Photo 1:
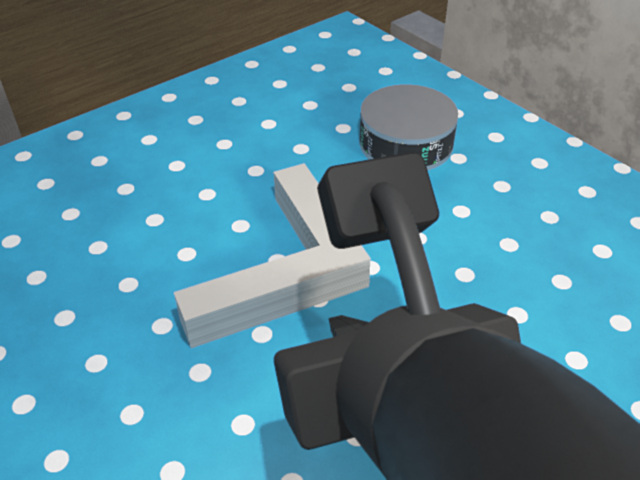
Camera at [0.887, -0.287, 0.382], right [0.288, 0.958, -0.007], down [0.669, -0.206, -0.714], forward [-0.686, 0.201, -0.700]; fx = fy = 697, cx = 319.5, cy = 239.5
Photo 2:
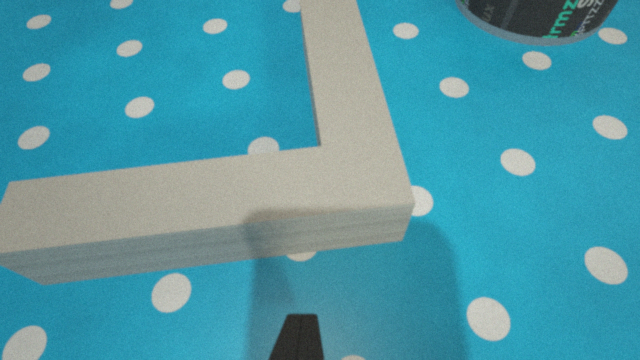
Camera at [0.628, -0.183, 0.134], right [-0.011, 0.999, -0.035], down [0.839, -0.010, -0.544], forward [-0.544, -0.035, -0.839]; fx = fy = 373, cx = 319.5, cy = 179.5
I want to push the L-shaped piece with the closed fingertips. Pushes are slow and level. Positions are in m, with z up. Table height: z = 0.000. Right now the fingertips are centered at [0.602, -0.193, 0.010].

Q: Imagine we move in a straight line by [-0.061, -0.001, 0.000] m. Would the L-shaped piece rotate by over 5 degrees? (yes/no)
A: yes
